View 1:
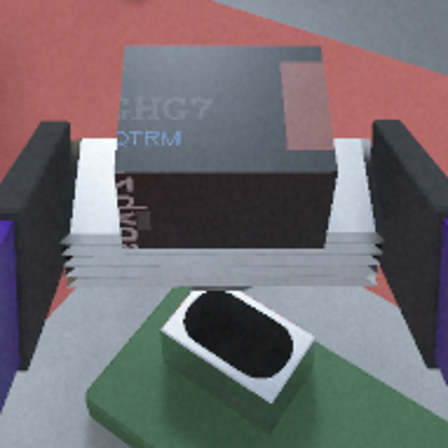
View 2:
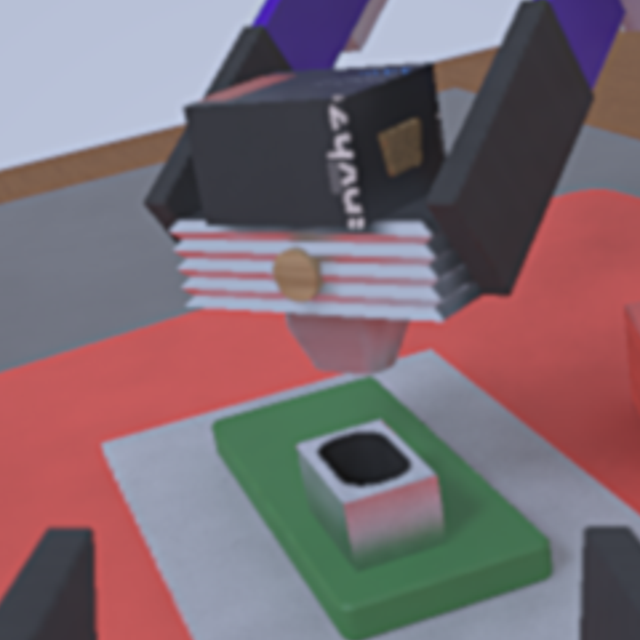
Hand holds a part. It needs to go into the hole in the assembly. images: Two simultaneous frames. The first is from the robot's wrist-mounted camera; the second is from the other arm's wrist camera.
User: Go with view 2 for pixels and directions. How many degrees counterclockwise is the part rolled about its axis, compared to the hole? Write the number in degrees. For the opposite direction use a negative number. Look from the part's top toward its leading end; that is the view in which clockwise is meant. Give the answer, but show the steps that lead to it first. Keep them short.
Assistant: Across its leading end, its midline runs from (321, 361) to (391, 367)
Matched to the hole, that would run from (342, 353) to (369, 376)
So it's rolled about 36° counterclockwise
So: 36

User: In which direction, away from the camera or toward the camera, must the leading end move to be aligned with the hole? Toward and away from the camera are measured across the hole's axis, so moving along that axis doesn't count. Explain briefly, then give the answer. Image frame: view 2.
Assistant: View 2: leading end at (355, 364), hole at (363, 457)
View 1: leading end at (219, 272), hole at (237, 332)
Let g be the gap along the axis, d the offset away from view 2's camera, and s the offset to the right in view 2
s ≈ 1.5 mm
In view 2 it looks 15.8 mm out along the axis: 0.9 g + 0.43 d = 15.8
In view 1 it looks 10.9 mm out along the axis: 0.49 g - 0.67 d - 0.56 s = 10.9
Solving: g = 19.2 mm, d = -3.5 mm
So: away

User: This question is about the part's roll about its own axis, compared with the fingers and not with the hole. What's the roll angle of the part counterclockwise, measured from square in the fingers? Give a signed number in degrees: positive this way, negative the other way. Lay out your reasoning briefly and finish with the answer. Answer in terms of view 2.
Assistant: Across its leading end, its midline runs from (321, 361) to (391, 367)
Square in the fingers, that would run from (321, 361) to (391, 367)
So it's rolled about 0°
So: 0
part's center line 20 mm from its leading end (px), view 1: (221, 211)
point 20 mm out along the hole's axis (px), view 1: (237, 277)
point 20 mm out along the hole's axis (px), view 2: (345, 354)
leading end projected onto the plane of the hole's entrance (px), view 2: (372, 464)
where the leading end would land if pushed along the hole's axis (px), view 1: (221, 324)
